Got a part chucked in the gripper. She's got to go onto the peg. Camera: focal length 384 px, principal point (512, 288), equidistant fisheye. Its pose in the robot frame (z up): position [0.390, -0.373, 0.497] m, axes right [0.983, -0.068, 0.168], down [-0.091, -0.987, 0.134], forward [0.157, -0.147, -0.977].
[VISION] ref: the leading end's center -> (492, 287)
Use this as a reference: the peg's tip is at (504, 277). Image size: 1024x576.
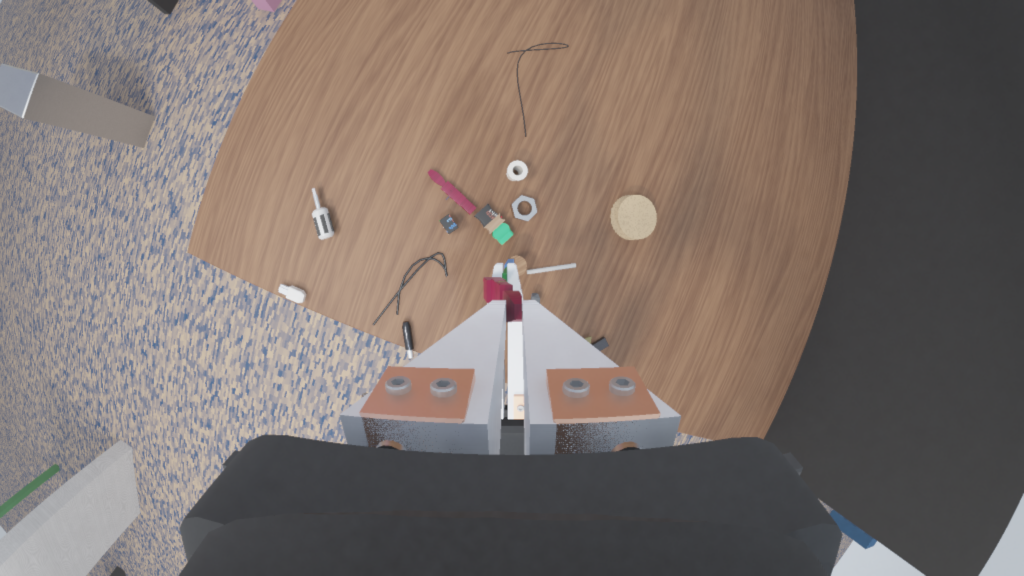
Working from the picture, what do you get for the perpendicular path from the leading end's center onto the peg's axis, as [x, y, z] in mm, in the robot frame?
[7.4, 5.2, 1.3]
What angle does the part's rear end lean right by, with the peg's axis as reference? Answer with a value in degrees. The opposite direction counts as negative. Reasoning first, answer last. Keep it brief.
Leading end at (492, 287)
50 mm back along its center line: (504, 299)
If it were straight, that would be at (484, 301)
The difference has a component of 20.6 px right
At about 2.18 px/mm, that's 20.6 / 2.18 = 9.4 mm
Its rear end leans asin(9.4 / 50) = 11° that way, so its leading end points left
Answer: 11
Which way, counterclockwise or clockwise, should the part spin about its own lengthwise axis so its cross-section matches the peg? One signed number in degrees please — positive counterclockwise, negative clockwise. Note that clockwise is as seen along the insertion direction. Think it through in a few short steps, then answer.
Across its leading end, its midline runs from (492, 276) to (492, 298)
Matched to the peg, that would run from (492, 276) to (492, 298)
So it's rolled about 0°
Answer: 0
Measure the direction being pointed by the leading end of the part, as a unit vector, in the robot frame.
[0.00, -0.03, -1.00]
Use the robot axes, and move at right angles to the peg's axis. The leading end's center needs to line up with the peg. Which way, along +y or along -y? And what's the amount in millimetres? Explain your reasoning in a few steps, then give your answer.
Move right ≈ 7.2 mm, along [0.98, -0.07, 0.19]
Move down in the image ≈ -5.7 mm, along [-0.07, -1.00, 0.01]
y: 7.2 × -0.07 + -5.7 × -1.0 = 5.2 mm
Answer: 5.2 mm +y
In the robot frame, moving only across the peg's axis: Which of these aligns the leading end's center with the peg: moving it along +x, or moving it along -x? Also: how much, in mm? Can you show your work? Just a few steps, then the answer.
Move right ≈ 7.2 mm, along [0.98, -0.07, 0.19]
Move down in the image ≈ -5.7 mm, along [-0.07, -1.00, 0.01]
x: 7.2 × 0.98 + -5.7 × -0.07 = 7.5 mm
Answer: 7.5 mm +x
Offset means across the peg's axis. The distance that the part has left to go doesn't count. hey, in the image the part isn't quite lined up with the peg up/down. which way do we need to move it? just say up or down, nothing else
up
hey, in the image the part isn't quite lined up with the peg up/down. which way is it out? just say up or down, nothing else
down
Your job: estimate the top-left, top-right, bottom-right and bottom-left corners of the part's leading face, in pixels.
(483, 277), (501, 276), (501, 298), (483, 298)
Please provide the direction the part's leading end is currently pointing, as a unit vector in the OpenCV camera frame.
[-0.17, -0.11, 0.98]
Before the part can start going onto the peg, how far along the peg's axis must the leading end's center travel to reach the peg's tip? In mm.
Hard to tell from nearly end-on: roughly 0 to 20 mm. A side view would help.
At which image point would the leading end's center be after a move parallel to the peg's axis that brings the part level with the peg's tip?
(492, 287)
